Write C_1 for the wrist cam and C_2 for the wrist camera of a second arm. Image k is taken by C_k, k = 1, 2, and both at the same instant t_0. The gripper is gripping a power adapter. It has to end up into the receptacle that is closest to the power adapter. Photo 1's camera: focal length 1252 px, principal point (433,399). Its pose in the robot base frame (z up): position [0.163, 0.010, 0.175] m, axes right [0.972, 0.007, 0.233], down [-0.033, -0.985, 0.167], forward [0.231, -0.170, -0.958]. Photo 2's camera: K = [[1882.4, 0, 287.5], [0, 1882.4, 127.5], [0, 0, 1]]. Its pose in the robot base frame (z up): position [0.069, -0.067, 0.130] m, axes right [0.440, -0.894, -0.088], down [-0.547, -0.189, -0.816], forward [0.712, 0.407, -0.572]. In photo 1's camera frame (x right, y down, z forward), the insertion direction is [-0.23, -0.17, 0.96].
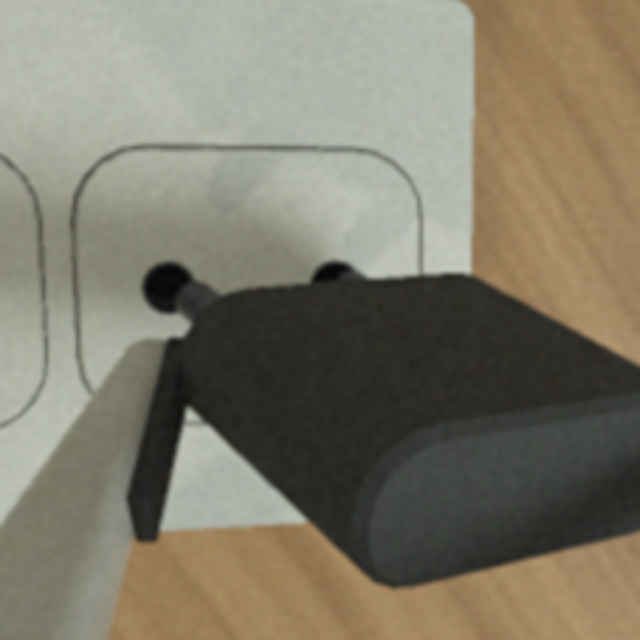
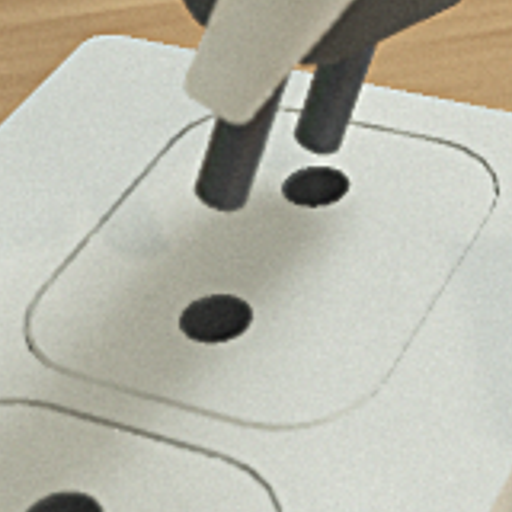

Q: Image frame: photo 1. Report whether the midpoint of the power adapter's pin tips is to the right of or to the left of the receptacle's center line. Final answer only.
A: Right

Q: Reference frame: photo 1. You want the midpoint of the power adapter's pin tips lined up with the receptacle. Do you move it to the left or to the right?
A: Left

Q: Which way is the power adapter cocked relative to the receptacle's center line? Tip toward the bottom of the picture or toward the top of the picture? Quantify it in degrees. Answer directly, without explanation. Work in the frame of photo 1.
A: Up, 15 degrees

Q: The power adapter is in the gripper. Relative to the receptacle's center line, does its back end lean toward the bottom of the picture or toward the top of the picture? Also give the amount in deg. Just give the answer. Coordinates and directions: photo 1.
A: Down, 15 degrees

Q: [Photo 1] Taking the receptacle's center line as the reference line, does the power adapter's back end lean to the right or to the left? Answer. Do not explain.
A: Right

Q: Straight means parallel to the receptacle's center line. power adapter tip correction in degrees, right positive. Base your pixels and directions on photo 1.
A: 21

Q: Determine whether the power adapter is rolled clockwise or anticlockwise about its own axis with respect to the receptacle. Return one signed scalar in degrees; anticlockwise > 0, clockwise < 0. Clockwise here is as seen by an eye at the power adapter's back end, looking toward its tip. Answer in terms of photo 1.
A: -1

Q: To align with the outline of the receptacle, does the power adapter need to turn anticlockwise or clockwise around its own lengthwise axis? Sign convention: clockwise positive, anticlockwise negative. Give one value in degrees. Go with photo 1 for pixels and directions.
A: -1

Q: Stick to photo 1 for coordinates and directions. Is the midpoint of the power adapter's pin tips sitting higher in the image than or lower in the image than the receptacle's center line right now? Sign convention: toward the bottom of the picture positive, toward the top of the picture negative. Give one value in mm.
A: 0.1

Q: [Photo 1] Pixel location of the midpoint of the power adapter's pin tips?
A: (274,292)

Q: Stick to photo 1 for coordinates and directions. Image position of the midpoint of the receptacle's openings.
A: (253,287)

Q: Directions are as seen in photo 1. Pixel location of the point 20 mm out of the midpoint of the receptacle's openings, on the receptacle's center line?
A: (273,303)

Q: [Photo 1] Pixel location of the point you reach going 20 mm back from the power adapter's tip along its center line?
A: (367,358)

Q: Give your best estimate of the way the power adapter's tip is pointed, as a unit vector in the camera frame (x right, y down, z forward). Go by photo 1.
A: [-0.55, -0.39, 0.74]

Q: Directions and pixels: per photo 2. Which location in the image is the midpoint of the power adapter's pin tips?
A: (268,172)

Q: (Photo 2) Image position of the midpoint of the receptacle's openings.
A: (267,249)

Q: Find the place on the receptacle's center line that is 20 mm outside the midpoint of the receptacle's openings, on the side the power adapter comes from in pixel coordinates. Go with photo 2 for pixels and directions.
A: (244,53)

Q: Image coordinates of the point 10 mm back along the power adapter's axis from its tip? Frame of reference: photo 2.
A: (305,65)

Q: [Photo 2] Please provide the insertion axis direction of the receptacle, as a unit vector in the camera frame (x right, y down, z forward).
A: [0.09, 0.82, 0.57]

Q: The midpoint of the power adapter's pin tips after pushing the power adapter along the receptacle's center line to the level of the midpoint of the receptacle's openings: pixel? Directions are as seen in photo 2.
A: (276,239)

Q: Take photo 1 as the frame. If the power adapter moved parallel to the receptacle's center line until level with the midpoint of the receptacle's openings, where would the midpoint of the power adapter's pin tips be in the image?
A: (267,287)
